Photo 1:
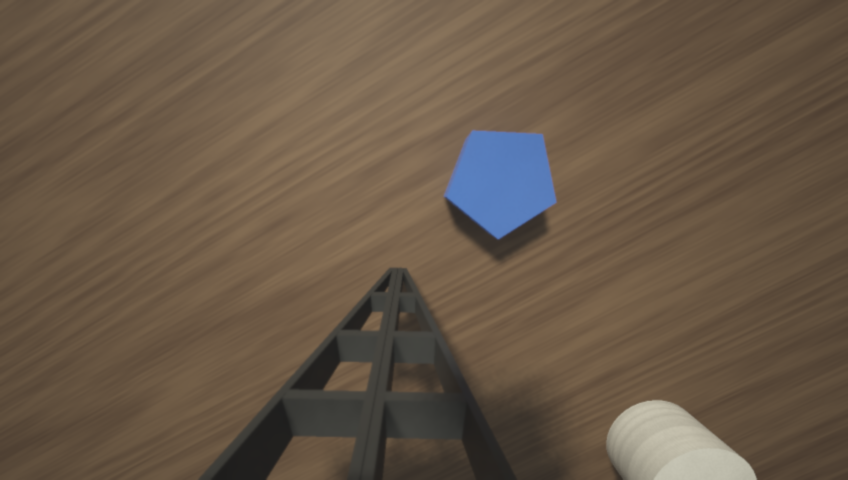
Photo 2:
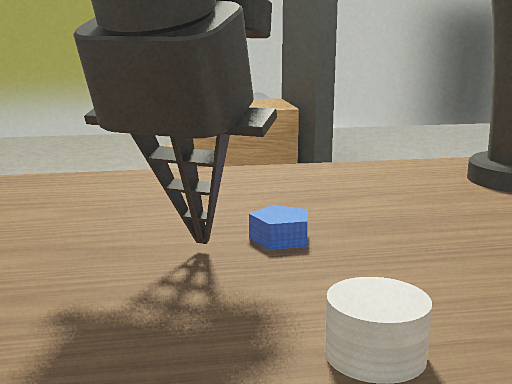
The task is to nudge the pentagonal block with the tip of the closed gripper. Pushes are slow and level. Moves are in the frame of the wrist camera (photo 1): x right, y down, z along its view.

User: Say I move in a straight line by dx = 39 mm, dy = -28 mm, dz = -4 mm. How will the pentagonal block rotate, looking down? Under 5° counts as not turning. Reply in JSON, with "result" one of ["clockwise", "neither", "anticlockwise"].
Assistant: {"result": "anticlockwise"}

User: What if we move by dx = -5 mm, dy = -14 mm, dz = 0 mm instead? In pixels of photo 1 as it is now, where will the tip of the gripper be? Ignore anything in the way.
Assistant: (386, 238)

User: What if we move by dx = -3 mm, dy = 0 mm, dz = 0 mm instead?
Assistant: (392, 272)
